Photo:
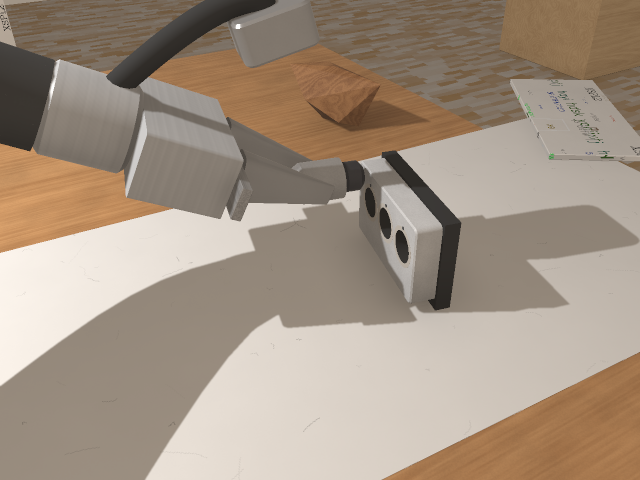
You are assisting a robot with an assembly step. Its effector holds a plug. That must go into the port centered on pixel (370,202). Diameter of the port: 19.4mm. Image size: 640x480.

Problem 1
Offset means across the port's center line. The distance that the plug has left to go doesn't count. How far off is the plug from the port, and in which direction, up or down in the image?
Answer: 18.3 mm up
